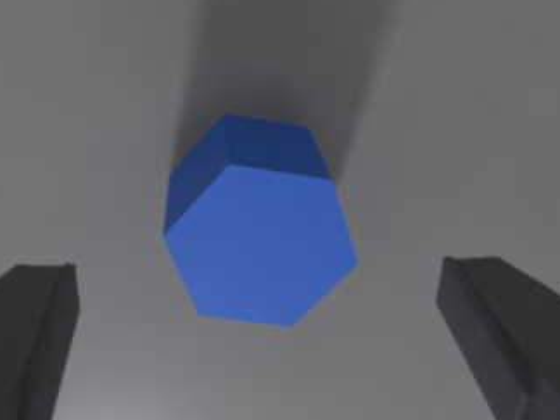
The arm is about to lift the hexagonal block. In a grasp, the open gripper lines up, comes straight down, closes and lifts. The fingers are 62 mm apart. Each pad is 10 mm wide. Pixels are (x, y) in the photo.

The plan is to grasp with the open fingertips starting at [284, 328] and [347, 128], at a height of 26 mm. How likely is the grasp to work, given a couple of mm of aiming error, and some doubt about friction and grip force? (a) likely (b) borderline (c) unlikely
b
